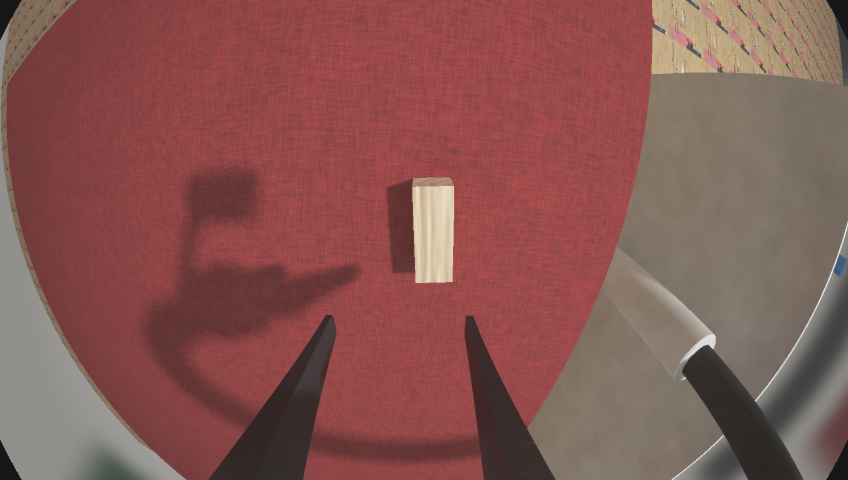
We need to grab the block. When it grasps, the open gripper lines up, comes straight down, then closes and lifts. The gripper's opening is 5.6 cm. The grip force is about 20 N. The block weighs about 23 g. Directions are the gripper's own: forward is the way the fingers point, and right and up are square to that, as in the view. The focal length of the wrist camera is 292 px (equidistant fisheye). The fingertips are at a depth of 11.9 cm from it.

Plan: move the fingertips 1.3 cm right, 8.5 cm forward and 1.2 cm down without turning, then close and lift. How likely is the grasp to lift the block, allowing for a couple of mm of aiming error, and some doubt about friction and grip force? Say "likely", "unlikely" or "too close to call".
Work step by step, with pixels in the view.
Open fingertips: (386, 258) and (466, 258)
Their height above the table: 0.7 cm
Way in: clear.
The fingers overlap it by 1.8 cm from their tips.
Width at the pads: 2.4 cm
Once gripped, the pads press on it head-on.
Weight: about 23 g
Center of mass: (432, 230), 2.3 cm horizontally from the middle of where it's gripped
The pads can hold that.
Answer: likely

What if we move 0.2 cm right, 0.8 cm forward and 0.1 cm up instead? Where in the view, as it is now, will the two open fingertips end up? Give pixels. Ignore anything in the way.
(342, 309) and (466, 309)

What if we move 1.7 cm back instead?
(325, 349) and (470, 351)
